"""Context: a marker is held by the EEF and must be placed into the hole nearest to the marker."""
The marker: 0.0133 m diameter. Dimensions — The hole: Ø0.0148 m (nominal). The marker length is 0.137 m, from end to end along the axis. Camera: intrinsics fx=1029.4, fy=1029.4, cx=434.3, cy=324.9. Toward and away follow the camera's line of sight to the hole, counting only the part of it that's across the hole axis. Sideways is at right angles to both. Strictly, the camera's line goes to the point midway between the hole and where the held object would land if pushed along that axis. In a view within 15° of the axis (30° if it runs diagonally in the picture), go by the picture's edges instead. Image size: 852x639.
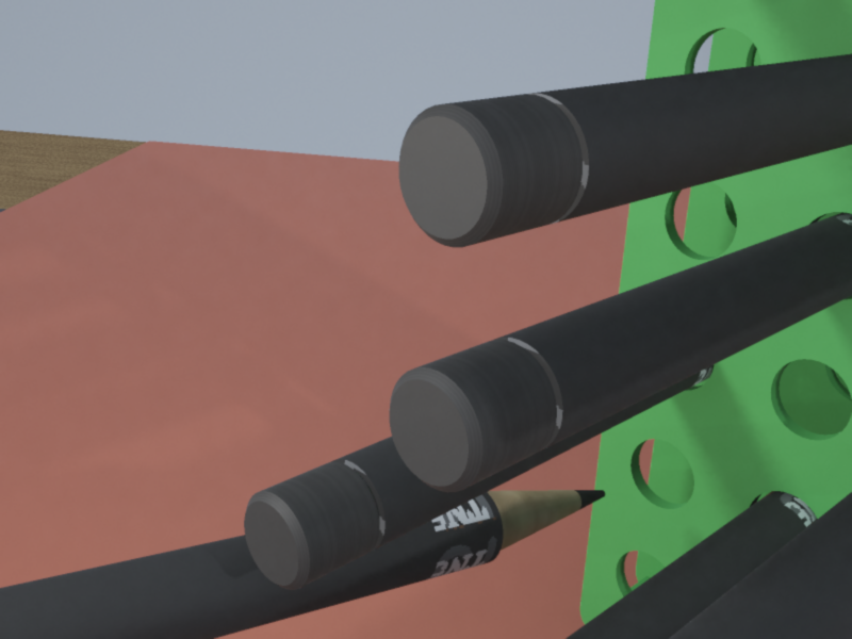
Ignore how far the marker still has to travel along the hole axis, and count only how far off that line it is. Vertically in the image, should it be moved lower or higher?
Lower
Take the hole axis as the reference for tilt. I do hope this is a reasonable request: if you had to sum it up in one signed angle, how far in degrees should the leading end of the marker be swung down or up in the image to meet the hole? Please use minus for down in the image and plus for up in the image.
+11.6°
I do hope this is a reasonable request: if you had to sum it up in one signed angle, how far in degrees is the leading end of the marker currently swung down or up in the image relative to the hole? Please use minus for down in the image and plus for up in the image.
-11.6°
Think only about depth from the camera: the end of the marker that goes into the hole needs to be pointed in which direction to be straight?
Away from the camera
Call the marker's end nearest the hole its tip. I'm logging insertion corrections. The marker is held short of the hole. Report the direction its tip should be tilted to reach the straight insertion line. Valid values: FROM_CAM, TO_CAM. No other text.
FROM_CAM
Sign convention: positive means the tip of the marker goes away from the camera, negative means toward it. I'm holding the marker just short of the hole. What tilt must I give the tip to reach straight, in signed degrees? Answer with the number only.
2.7
